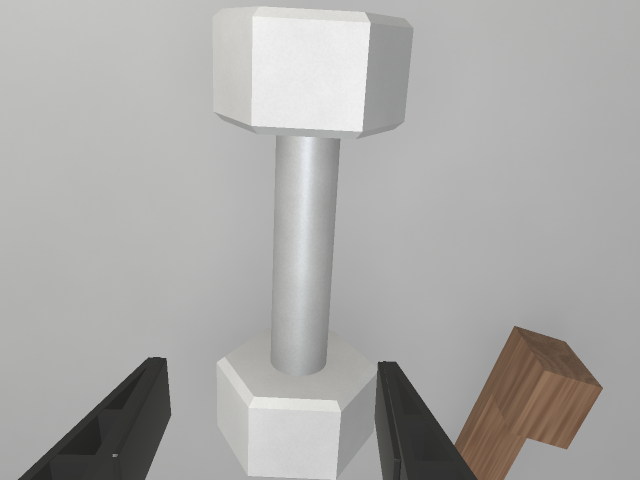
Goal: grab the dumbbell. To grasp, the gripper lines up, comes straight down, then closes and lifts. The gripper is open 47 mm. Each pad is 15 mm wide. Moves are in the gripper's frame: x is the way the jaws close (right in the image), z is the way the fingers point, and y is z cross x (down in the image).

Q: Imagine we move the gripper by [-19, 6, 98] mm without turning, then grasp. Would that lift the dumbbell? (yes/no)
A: no

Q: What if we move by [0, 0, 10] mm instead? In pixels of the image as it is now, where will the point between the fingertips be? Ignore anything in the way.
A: [275, 365]

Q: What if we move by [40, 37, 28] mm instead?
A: [415, 441]

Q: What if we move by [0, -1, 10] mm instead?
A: [276, 360]

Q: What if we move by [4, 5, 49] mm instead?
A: [298, 311]

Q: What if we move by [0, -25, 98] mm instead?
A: [293, 180]

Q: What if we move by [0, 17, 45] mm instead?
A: [284, 350]

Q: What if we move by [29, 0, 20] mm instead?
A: [391, 346]
